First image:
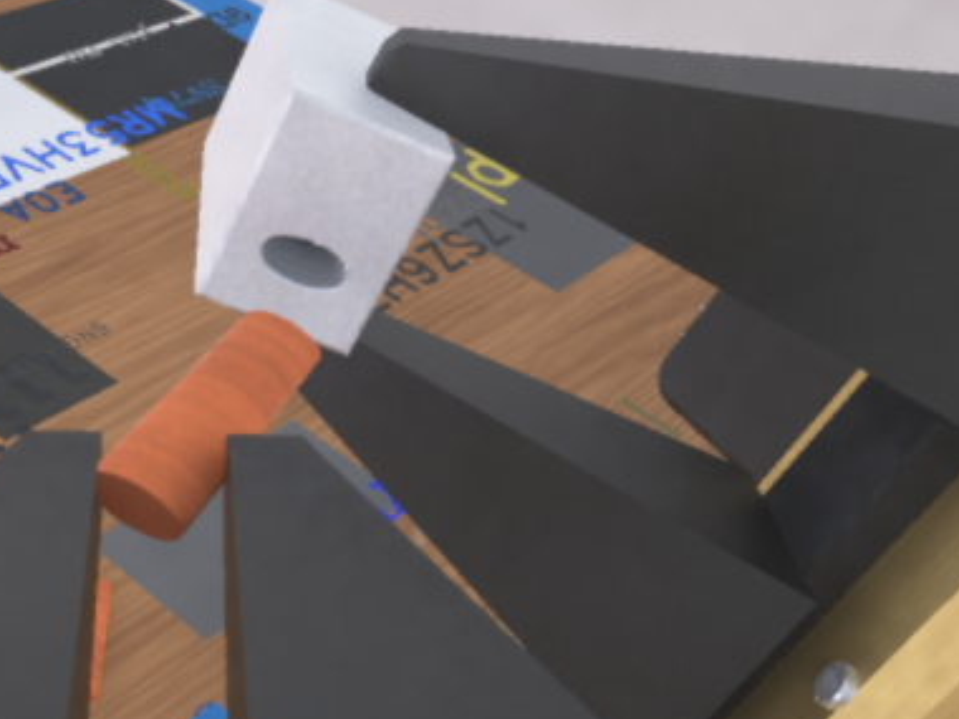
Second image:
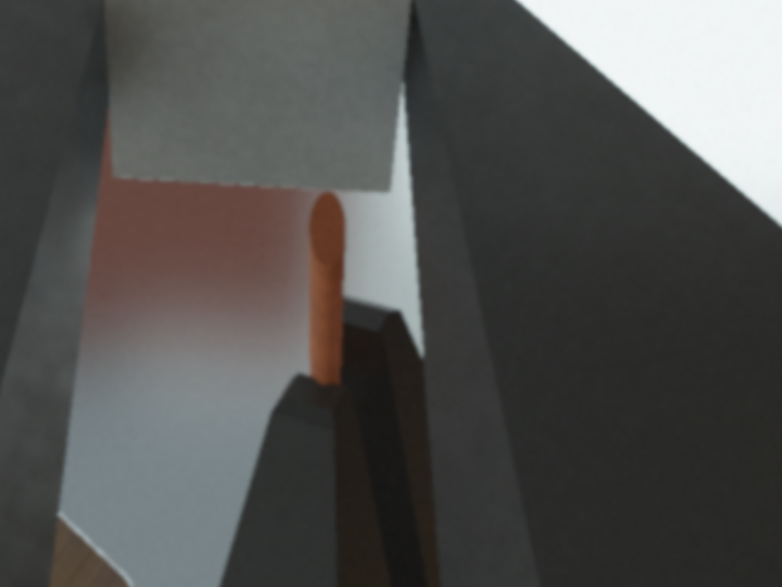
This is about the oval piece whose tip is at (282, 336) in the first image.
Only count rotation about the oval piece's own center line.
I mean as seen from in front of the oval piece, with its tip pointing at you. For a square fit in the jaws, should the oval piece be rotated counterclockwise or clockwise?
clockwise

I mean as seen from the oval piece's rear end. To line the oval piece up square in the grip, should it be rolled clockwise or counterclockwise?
counterclockwise

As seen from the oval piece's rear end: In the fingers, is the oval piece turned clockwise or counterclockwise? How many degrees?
24 degrees clockwise

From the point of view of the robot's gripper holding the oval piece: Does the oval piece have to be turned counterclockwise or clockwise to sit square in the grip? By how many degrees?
24 degrees counterclockwise
